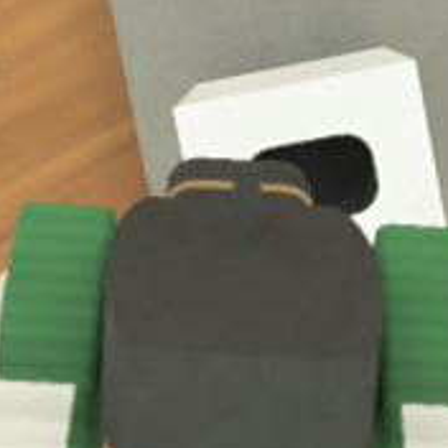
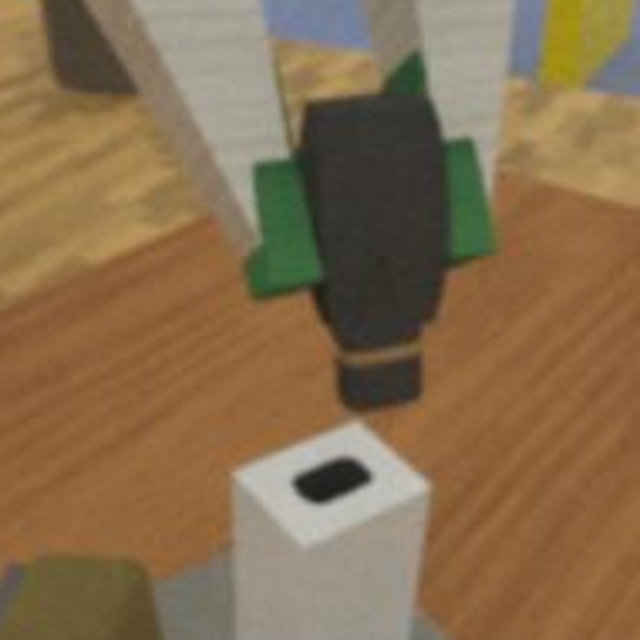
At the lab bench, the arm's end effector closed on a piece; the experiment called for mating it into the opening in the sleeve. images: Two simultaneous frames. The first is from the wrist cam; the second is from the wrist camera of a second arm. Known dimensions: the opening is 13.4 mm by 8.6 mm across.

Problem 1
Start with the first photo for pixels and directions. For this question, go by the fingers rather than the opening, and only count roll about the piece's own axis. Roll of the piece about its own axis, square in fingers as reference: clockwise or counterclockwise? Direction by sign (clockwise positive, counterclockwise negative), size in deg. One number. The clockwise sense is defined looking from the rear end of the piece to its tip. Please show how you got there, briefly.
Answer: Across its tip, its midline runs from (169, 196) to (304, 204)
Square in the fingers, that would run from (169, 196) to (304, 204)
So it's rolled about 0°
Answer: 0

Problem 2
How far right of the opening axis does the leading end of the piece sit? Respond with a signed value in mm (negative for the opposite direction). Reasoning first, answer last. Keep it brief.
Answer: Tip at (237, 200), opening at (312, 181)
Gap along the axis ≈ 15.3 mm
Pushed straight in, it lands at (241, 179)
Its miss has a component of 70.7 px left
Scale that way ≈ 9.75 px/mm
Offset = 70.7 / 9.75 = 7.3 mm
Answer: -7.3

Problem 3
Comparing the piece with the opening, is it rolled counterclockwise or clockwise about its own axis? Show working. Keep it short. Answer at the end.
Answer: Across its tip, its midline runs from (169, 196) to (304, 204)
Matched to the opening, that would run from (171, 213) to (303, 187)
So it's rolled about 15° clockwise
Answer: clockwise

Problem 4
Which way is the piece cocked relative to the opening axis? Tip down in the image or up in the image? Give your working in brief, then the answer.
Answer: Tip at (237, 200)
30 mm back along its center line: (240, 323)
If it were straight, that would be at (224, 259)
The difference has a component of 65.4 px down in the image
At about 13.8 px/mm, that's 65.4 / 13.8 = 4.7 mm
Its rear end leans asin(4.7 / 30) = 9° that way, so its tip points up in the image
Answer: up
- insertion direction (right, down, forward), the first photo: [0.03, -0.12, 0.99]
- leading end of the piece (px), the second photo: (379, 396)
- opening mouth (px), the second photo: (332, 479)
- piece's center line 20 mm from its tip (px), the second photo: (375, 276)
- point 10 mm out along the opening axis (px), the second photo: (335, 432)
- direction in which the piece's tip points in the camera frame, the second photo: [-0.01, 0.83, 0.56]
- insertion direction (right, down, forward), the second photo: [-0.12, 0.75, 0.65]
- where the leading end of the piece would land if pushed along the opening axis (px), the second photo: (373, 469)

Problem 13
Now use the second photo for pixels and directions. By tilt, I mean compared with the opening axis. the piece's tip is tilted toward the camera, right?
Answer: yes
